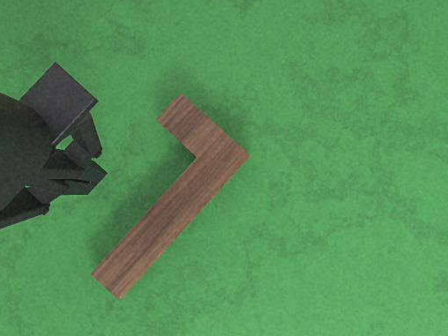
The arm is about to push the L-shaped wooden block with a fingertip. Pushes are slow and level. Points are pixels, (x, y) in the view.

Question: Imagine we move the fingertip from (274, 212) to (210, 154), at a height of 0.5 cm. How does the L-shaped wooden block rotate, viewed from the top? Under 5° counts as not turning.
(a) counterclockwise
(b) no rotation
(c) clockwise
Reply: a
